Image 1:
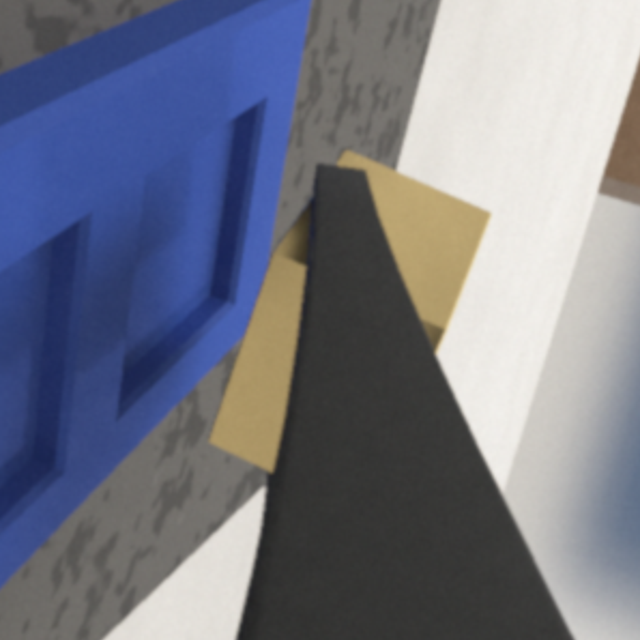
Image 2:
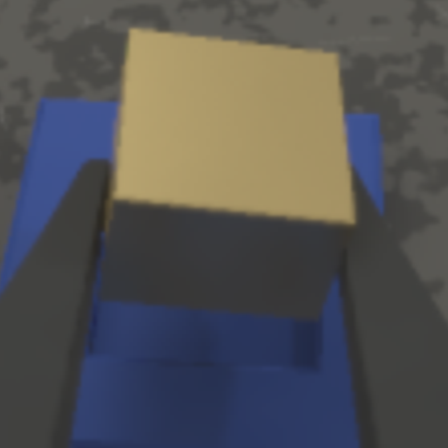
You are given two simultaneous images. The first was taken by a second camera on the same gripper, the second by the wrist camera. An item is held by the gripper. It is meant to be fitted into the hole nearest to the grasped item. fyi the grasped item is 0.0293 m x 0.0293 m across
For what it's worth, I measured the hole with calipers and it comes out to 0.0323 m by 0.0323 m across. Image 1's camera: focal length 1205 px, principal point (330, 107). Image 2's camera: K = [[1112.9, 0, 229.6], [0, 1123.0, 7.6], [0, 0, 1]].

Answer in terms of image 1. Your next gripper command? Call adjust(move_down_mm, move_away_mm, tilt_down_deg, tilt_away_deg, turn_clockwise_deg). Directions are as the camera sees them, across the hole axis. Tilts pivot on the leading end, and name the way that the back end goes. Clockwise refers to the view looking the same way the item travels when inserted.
adjust(-1.2, 1.3, -5, -10, 3)

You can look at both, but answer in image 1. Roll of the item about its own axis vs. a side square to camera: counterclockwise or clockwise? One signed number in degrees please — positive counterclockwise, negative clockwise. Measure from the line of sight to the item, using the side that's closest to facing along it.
35
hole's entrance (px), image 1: (196, 249)
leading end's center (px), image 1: (278, 289)
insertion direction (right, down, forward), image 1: [-0.92, -0.27, 0.29]
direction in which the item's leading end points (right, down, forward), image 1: [-0.91, -0.39, 0.14]
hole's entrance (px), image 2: (209, 258)
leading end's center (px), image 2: (210, 220)
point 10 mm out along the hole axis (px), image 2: (208, 221)
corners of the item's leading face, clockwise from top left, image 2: (114, 131), (305, 152), (317, 321), (97, 301)
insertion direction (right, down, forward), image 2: [0.00, 0.68, 0.73]
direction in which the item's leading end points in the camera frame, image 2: [-0.17, 0.74, 0.66]
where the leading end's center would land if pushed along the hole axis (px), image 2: (211, 268)
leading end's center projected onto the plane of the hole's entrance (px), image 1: (189, 257)

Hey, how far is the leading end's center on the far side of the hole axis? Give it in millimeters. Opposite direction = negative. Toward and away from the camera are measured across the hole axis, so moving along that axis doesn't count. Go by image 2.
-2

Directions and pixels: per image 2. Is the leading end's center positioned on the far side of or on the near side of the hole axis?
near side
